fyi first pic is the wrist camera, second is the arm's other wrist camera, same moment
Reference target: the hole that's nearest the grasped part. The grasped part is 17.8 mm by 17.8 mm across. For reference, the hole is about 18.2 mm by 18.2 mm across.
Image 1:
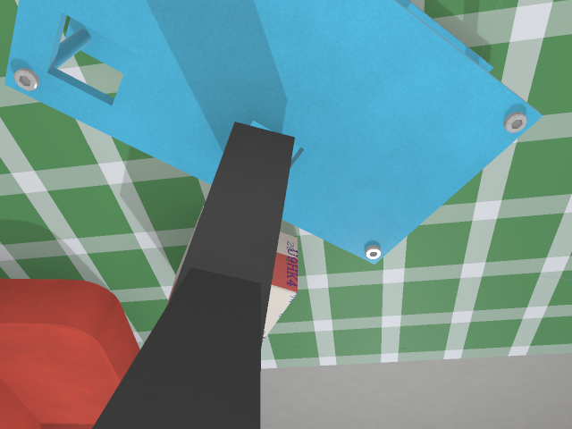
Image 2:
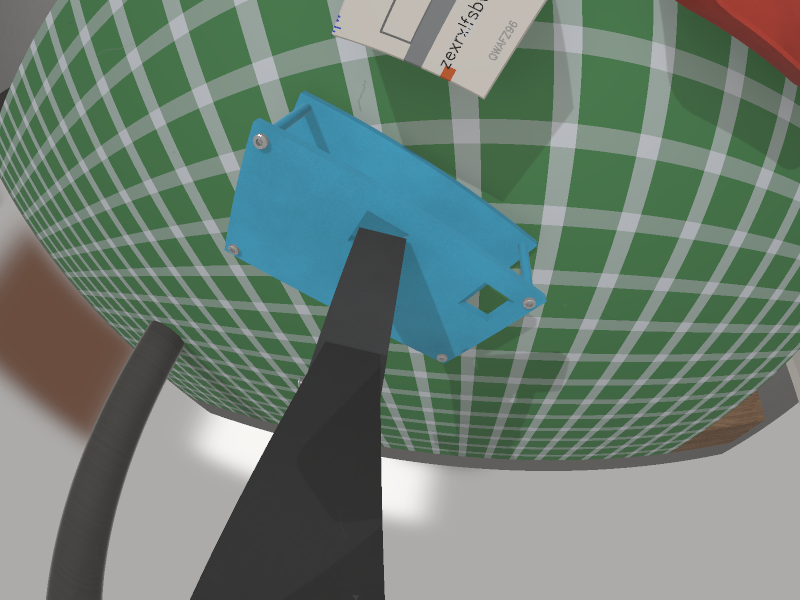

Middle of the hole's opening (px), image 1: [264, 156]
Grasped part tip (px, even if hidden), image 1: [260, 151]
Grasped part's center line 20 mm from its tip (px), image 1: [248, 194]
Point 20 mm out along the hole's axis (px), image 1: [260, 195]
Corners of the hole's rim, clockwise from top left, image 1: [253, 120], [304, 149], [274, 188], [225, 164]
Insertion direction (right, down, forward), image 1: [0.02, -0.64, 0.77]
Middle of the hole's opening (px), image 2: [377, 237]
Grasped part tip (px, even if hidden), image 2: [378, 249]
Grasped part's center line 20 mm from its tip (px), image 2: [369, 284]
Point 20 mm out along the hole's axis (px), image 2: [363, 273]
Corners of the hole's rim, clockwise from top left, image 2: [367, 210], [409, 235], [386, 262], [347, 240]
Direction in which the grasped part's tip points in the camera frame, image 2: [0.11, -0.70, 0.71]
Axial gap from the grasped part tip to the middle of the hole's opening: 2.8 mm
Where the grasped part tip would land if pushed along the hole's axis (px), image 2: [380, 245]
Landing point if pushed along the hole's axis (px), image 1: [260, 146]
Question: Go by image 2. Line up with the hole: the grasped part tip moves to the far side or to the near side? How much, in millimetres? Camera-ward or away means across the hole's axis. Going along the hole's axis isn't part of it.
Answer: 3.1 mm to the near side
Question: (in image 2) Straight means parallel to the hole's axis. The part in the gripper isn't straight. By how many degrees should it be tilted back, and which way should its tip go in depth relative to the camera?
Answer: 6°, tip toward the camera
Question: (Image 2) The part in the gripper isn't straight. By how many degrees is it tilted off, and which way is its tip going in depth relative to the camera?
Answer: 6°, tip away from the camera
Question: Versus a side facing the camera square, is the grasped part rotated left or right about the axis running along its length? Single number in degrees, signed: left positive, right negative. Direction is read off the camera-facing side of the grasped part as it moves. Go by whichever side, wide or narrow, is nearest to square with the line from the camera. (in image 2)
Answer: 1
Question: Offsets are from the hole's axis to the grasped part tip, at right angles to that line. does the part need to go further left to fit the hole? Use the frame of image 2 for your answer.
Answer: yes
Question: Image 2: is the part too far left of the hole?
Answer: no
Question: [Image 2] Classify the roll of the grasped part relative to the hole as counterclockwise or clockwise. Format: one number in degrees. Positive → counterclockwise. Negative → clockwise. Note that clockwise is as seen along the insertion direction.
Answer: 19
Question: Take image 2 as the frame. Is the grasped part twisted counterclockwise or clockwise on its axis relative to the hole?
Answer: Counterclockwise
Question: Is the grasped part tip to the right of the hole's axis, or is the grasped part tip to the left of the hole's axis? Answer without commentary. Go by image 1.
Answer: Left
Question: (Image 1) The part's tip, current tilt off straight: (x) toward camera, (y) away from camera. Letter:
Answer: x
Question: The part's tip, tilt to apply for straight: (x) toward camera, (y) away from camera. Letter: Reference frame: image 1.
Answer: y
